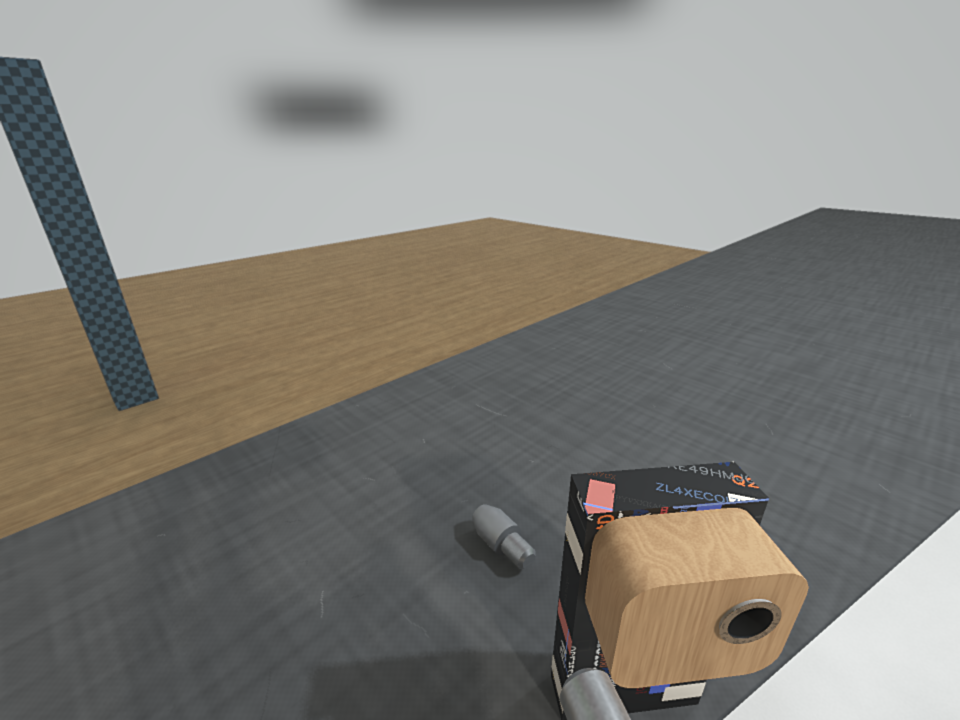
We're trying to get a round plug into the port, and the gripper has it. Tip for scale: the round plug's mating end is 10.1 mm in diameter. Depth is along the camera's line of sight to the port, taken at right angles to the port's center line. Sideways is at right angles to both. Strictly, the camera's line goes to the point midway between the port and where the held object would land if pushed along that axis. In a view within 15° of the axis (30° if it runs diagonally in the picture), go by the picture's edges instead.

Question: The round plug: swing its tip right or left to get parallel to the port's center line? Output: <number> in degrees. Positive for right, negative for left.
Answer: 9

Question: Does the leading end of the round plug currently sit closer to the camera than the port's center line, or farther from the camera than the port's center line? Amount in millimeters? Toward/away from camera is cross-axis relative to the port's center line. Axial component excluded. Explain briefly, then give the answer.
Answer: Tip at (581, 681), port at (750, 623)
Gap along the axis ≈ 10.7 mm
Pushed straight in, it lands at (565, 627)
Its miss has a component of 65.4 px closer to the camera
Scale that way ≈ 2.81 px/mm
Offset = 65.4 / 2.81 = 23.3 mm
=> Closer, 23.3 mm
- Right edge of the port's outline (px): (773, 614)
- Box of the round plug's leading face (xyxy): [563, 668, 598, 694]
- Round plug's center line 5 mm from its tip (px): (593, 709)
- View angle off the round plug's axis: 62°
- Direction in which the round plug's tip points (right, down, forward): [-0.25, -0.38, 0.89]
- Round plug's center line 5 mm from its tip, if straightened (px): (589, 710)
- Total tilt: 9°
